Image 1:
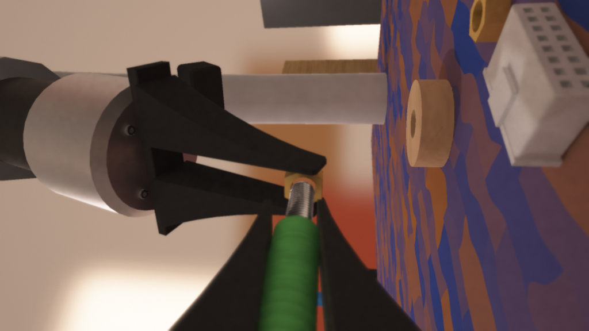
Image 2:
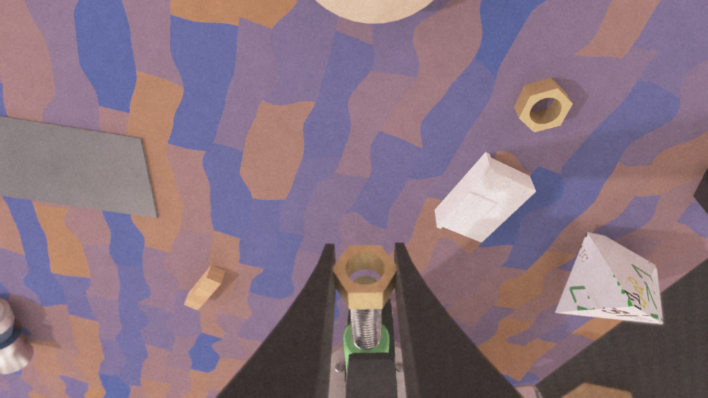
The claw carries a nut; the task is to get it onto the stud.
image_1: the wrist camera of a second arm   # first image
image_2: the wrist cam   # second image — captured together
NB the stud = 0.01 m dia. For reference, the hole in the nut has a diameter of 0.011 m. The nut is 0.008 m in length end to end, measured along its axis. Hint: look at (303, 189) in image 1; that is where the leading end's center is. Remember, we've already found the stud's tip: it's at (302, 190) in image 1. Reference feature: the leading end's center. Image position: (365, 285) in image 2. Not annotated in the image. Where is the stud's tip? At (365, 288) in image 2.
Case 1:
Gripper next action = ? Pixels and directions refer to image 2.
It's lined up and straight, so push it straight on.
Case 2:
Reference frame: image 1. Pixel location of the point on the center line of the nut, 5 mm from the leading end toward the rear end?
(304, 183)
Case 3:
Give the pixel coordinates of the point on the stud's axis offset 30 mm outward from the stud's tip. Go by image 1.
(306, 160)
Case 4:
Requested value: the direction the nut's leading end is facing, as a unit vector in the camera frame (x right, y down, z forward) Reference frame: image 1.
[-0.09, 0.43, -0.90]
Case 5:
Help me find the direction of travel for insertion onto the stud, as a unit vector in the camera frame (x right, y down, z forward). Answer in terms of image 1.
[-0.09, 0.43, -0.90]
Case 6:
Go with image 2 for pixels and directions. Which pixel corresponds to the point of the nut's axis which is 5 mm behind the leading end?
(365, 275)
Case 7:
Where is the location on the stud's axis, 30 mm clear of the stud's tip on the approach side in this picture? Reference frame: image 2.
(364, 221)
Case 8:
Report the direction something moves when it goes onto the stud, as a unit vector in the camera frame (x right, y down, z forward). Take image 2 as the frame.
[0.03, 0.70, 0.71]
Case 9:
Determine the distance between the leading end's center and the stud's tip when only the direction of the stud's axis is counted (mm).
2 mm
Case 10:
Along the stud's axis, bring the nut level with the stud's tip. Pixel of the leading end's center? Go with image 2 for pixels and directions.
(365, 288)
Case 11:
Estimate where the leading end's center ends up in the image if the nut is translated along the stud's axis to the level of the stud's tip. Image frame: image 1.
(303, 190)
